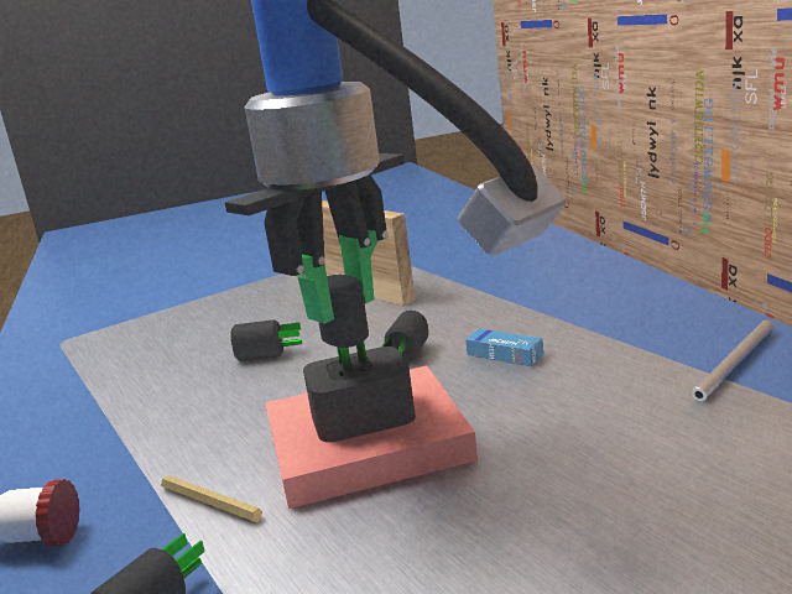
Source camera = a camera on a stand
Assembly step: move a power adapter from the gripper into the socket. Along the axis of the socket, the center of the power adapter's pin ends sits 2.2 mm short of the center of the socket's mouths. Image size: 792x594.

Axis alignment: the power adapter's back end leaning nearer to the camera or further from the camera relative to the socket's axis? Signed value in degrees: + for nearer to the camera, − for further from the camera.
0
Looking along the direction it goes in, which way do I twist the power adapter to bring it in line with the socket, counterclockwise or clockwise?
Twist it 32° clockwise.
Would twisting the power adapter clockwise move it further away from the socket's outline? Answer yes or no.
No
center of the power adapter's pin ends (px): (349, 365)
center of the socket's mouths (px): (349, 367)
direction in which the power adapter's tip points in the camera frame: [0.13, 0.93, 0.34]
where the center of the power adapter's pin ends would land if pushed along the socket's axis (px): (350, 368)
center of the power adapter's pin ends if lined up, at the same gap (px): (349, 364)
